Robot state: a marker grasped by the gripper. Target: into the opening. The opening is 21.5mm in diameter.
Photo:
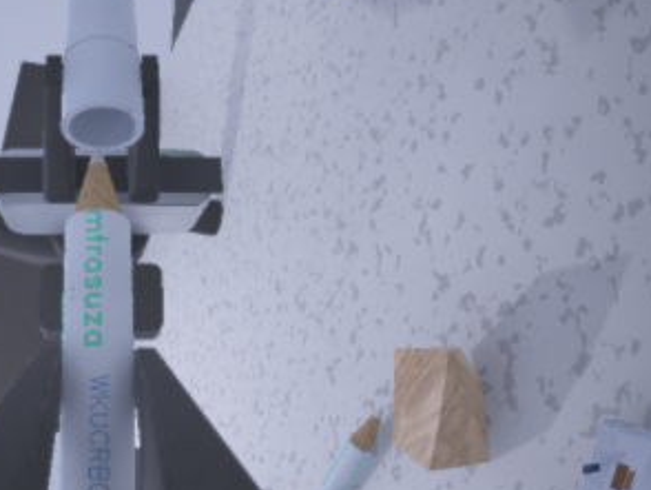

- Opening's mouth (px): (102, 128)
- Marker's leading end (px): (97, 149)
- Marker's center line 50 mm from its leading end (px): (97, 296)
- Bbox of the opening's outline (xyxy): [68, 107, 136, 147]
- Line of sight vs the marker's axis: 52 deg
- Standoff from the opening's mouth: 4.6 mm
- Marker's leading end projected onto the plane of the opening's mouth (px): (97, 138)
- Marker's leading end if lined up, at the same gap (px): (102, 140)
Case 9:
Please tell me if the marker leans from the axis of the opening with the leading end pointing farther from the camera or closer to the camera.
Farther
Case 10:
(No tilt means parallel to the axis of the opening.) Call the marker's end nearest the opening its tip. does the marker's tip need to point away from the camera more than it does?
no
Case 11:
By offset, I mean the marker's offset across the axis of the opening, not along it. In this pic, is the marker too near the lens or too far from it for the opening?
Too far
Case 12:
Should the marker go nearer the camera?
Yes
